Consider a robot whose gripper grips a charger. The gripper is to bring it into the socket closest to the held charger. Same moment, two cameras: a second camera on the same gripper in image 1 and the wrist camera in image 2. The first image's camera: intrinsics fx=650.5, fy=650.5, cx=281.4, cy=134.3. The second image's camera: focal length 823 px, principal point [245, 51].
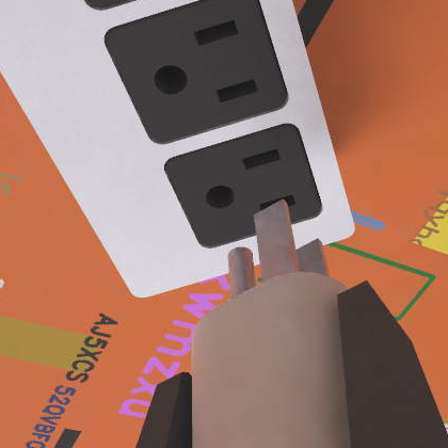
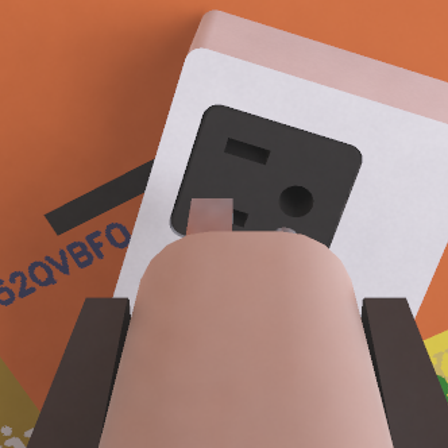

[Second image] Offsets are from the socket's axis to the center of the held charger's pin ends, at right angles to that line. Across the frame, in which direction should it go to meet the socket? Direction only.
right

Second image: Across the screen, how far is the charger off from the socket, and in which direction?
2.4 mm to the left

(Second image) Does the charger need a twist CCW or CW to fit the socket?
It needs a 17.4° twist CW.

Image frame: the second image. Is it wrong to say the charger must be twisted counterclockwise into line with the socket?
Yes

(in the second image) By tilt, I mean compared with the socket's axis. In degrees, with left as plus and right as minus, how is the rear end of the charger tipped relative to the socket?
-2.4°

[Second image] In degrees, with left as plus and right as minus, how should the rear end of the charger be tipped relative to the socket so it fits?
+2.4°

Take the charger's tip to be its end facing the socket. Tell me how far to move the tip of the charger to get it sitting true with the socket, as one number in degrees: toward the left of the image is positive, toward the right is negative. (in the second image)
-2.4°

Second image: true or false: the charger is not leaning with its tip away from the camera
false
